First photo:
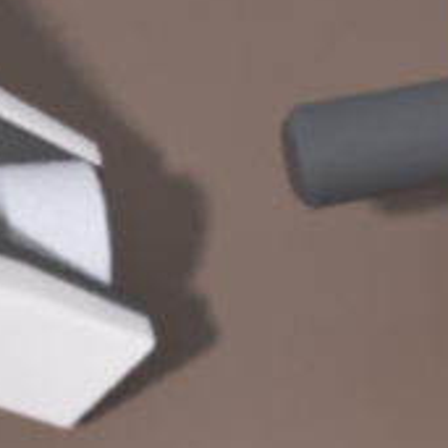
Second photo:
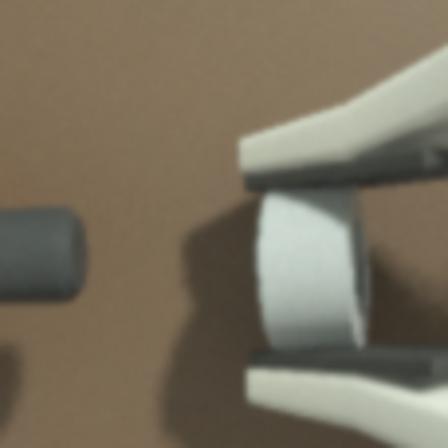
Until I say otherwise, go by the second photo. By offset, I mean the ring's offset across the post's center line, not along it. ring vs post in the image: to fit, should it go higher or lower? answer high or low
high
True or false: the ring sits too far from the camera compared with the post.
True
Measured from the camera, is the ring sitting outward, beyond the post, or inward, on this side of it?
Outward
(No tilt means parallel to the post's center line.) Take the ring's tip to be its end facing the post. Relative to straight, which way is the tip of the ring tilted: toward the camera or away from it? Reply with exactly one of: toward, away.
away
